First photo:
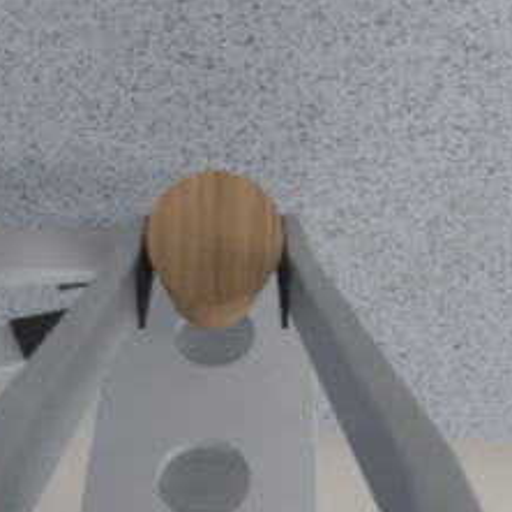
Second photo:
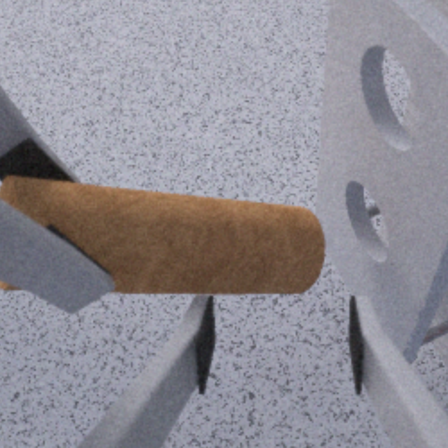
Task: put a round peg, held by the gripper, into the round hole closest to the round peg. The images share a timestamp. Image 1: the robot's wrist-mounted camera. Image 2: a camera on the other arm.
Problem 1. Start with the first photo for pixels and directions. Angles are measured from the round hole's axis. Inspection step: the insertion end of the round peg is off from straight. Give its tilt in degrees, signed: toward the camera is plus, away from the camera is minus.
-33°

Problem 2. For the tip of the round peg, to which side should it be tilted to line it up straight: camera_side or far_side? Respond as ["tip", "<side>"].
["tip", "camera_side"]
